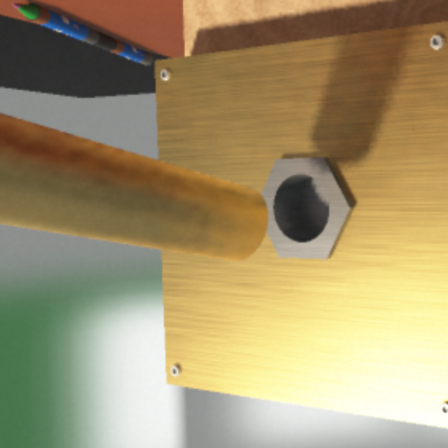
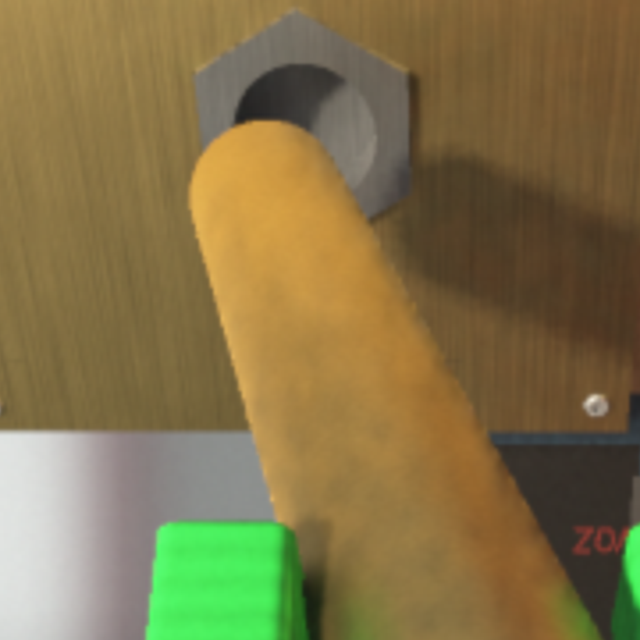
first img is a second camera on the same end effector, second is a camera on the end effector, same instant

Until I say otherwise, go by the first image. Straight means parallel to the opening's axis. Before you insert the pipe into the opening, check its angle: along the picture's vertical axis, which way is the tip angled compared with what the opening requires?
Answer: Down
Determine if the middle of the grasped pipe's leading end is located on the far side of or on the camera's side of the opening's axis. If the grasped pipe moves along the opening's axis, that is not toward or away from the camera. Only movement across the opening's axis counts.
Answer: Far side
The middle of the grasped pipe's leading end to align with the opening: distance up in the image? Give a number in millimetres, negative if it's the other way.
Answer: 2.6
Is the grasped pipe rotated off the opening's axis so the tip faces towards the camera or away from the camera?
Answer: Towards
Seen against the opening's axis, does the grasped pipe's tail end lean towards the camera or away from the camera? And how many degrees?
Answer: 3° away
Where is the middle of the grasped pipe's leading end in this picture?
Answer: x=239, y=223
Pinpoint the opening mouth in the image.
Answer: x=300, y=208
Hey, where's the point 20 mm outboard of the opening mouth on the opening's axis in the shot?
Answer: x=258, y=212
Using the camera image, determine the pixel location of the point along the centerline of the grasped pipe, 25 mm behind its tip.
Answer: x=164, y=206
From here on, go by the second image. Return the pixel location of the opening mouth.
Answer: x=304, y=136
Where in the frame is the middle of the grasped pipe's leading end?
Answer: x=267, y=198
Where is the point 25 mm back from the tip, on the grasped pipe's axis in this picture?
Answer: x=295, y=265
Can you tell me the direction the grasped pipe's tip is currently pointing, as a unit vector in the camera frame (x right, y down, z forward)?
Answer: [-0.24, -0.57, 0.79]
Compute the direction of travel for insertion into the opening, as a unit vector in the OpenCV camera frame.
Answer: [0.00, -0.64, 0.77]
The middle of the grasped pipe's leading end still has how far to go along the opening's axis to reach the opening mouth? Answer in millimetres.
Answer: 26.3 mm
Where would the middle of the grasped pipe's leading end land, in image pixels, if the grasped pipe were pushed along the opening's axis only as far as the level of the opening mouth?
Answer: x=285, y=127
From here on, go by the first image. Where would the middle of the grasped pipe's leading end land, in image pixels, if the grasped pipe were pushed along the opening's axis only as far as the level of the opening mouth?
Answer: x=297, y=217
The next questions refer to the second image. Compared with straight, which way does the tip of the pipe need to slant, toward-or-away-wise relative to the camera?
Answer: Toward the camera
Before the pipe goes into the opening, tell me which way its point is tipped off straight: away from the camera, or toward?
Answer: Away
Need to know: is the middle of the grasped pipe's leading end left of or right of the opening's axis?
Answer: Left
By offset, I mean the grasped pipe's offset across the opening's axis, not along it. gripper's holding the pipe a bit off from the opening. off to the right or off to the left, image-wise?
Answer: to the left
